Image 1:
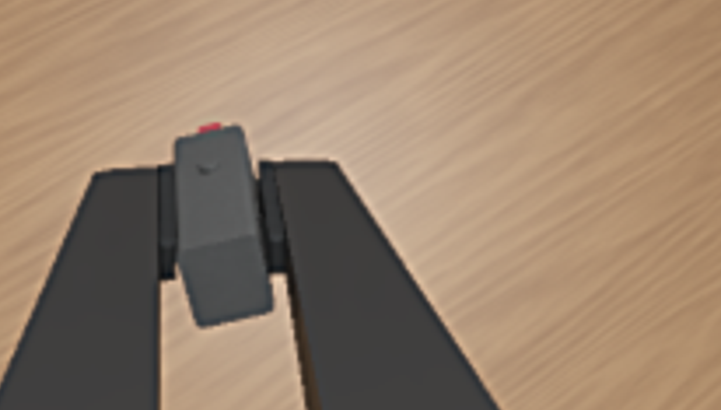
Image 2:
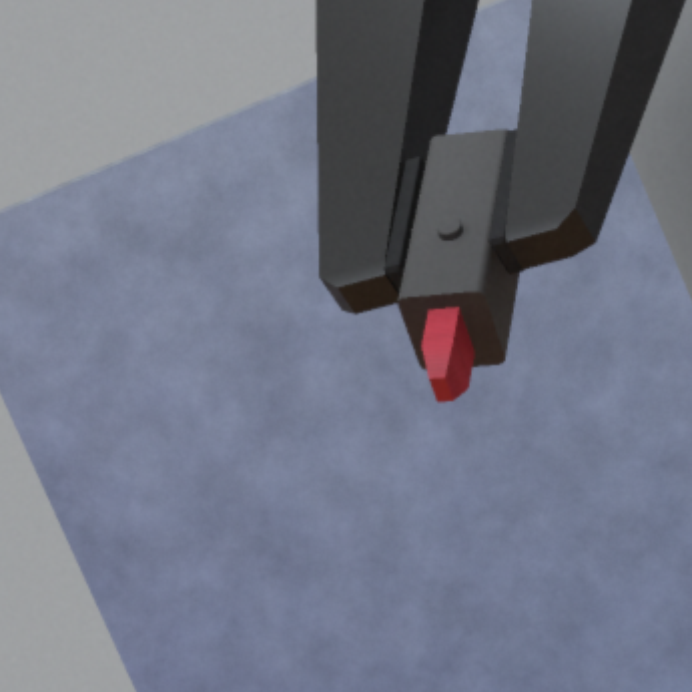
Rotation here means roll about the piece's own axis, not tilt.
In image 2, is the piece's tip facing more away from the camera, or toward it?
Toward

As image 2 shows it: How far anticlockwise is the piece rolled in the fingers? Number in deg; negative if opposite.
-12

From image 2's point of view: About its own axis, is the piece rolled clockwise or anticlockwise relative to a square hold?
Clockwise

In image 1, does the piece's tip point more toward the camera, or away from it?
Away

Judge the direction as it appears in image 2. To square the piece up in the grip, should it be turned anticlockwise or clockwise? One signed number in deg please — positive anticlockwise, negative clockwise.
12
